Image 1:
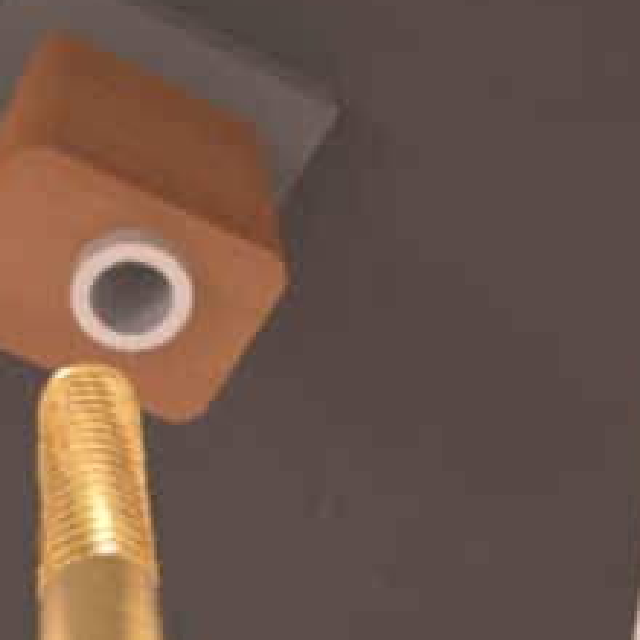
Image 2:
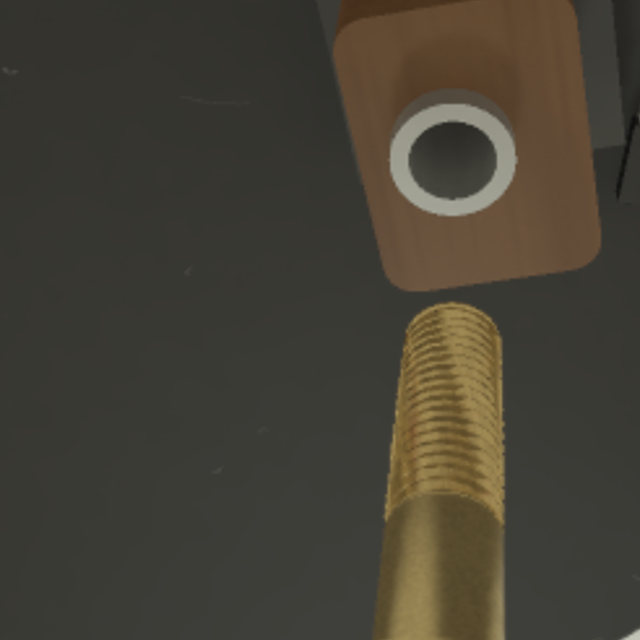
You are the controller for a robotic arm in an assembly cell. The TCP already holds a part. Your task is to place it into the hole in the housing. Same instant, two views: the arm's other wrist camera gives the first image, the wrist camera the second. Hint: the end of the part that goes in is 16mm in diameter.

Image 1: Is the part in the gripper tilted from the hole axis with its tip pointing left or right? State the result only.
Left
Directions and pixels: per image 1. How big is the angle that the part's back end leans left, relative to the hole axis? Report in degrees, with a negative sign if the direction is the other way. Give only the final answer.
-4
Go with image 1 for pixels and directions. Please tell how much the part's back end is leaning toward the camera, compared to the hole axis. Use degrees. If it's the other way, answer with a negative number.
0
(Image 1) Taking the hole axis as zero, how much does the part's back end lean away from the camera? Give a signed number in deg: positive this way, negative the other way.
0
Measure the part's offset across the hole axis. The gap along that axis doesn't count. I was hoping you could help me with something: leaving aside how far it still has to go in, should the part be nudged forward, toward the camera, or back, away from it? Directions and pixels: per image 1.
back
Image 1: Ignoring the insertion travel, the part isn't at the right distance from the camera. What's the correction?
Move it farther from the camera.
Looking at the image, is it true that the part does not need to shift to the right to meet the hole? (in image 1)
No
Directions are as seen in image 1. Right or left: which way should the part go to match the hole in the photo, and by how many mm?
Right, 6.7 mm
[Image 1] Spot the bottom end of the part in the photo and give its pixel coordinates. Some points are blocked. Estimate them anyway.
(88, 401)
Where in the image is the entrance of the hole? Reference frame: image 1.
(131, 298)
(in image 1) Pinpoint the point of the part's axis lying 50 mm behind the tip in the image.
(100, 618)
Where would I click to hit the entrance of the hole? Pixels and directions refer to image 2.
(452, 161)
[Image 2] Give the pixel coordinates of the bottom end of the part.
(452, 341)
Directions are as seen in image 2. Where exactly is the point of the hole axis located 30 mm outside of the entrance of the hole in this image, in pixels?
(455, 247)
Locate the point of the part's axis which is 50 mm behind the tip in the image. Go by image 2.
(442, 557)
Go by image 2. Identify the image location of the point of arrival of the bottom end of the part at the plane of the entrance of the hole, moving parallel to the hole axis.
(449, 200)
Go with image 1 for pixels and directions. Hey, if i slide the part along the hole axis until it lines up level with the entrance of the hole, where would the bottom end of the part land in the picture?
(98, 273)
